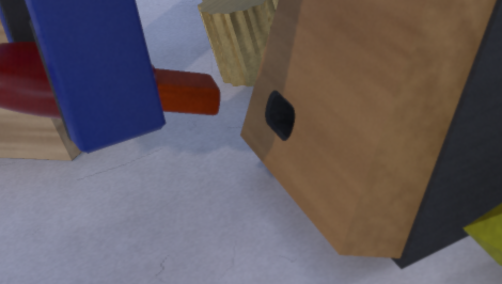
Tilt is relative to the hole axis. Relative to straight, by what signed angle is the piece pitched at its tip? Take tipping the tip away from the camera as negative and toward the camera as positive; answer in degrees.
+7°
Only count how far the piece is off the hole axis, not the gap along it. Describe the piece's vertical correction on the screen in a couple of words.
Move it down
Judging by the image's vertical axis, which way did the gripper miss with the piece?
Up
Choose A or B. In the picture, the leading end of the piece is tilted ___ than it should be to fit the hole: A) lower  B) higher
B
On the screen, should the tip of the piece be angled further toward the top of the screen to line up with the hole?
No
